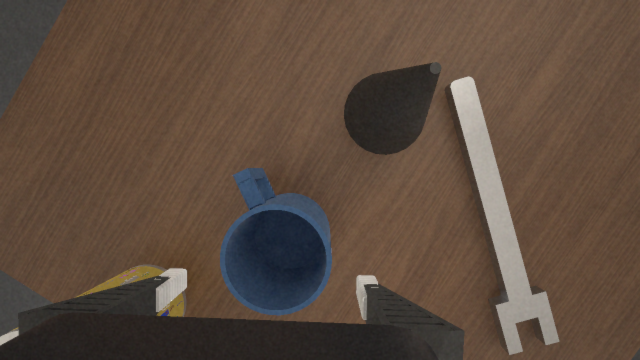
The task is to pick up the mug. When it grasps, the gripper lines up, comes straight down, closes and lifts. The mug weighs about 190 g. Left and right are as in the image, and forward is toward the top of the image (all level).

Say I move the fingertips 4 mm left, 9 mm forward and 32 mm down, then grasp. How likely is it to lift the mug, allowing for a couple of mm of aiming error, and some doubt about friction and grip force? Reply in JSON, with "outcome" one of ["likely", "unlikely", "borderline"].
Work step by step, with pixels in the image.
Open fingertips: (203, 247) and (345, 252)
Their height above the table: 76 mm
Way in: clear.
The fingers overlap it by 6 mm from their tips.
Width at the pads: 74 mm
Once gripped, the pads press on it head-on.
Weight: about 190 g
Center of mass: (282, 235), 2 mm horizontally from the middle of where it's gripped
The pads can hold that.
Answer: {"outcome": "likely"}
